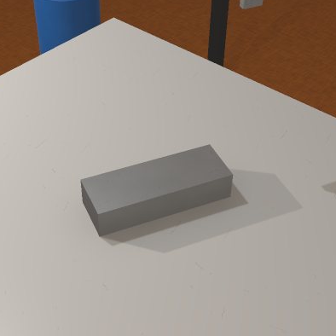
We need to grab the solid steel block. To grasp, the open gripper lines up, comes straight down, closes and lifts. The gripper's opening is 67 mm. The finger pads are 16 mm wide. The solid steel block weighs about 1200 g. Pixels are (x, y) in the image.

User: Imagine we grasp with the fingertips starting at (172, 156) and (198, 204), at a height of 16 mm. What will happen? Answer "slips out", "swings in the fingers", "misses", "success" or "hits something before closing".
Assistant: swings in the fingers
